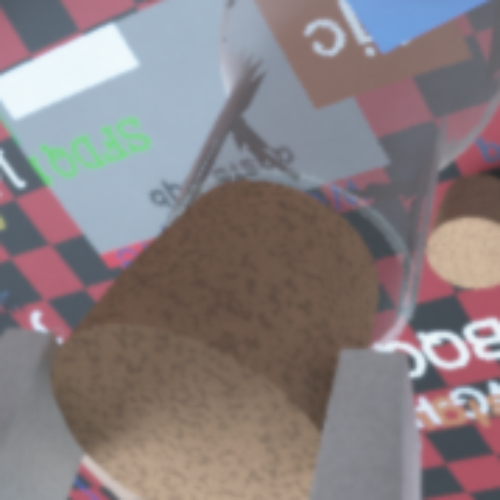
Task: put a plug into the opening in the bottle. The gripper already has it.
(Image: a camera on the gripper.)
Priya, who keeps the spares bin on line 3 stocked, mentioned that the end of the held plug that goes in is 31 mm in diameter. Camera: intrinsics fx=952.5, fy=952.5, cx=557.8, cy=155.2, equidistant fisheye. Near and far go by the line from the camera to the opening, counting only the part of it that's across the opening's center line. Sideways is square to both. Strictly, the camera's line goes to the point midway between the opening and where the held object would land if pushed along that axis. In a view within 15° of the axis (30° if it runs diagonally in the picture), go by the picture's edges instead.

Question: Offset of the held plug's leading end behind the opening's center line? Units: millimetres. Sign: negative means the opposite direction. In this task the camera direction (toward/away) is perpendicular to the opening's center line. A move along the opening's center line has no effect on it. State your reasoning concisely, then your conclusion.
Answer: Leading end at [277, 268], opening at [285, 277]
Gap along the axis ≈ 1.8 mm
Pushed straight in, it lands at [280, 258]
Its miss has a component of 16.6 px toward the viewer
Scale that way ≈ 5.49 px/mm
Offset = 16.6 / 5.49 = 3.0 mm
Answer: -3.0

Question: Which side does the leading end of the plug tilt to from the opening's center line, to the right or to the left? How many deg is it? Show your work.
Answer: Leading end at [277, 268]
20 mm back along its center line: [218, 380]
If it were straight, that would be at [238, 389]
The difference has a component of 22.1 px to the left
At about 8.99 px/mm, that's 22.1 / 8.99 = 2.5 mm
Its back end leans asin(2.5 / 20) = 7° that way, so its leading end points to the right
Answer: Right, 7°
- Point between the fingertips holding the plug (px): [206, 391]
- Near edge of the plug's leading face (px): [302, 191]
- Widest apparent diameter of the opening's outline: 241 px
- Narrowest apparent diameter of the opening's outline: 170 px
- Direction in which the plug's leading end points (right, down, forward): [0.11, -0.53, 0.84]
